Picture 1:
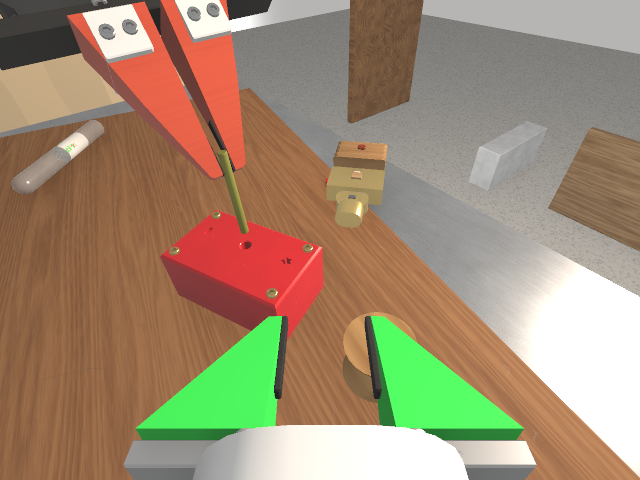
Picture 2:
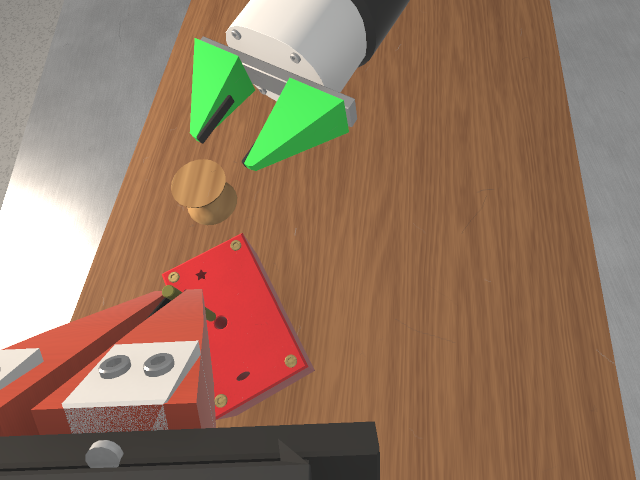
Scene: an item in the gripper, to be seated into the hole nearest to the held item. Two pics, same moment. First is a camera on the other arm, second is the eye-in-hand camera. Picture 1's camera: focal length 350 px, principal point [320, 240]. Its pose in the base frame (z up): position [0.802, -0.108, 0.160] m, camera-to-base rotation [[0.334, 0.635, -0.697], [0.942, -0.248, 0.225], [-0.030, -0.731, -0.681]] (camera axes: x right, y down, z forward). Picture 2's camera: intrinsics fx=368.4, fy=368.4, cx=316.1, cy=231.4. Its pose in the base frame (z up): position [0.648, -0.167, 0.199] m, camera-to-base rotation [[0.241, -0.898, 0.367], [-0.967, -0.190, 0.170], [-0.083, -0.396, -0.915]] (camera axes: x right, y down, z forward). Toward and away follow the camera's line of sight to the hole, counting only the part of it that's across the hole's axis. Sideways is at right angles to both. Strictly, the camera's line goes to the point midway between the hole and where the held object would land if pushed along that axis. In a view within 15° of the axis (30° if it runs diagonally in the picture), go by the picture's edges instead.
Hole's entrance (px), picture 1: [245, 245]
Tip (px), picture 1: [244, 231]
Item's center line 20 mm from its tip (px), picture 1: [235, 200]
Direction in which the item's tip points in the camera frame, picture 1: [0.06, 0.72, 0.69]
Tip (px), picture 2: [211, 316]
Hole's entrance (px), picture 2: [221, 322]
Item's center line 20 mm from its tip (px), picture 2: [195, 307]
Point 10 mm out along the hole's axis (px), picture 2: [213, 318]
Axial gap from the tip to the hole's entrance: 9.5 mm
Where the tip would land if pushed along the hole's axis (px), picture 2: [218, 320]
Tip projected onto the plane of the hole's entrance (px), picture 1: [248, 245]
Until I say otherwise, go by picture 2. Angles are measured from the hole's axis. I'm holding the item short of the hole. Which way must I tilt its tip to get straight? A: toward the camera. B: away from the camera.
A
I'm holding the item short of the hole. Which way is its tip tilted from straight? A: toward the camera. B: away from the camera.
B
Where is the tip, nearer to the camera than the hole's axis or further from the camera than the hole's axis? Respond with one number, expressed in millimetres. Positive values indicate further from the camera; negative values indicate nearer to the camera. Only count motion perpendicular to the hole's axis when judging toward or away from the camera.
+1.3
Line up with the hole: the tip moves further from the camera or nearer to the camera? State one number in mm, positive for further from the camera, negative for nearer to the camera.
-1.3
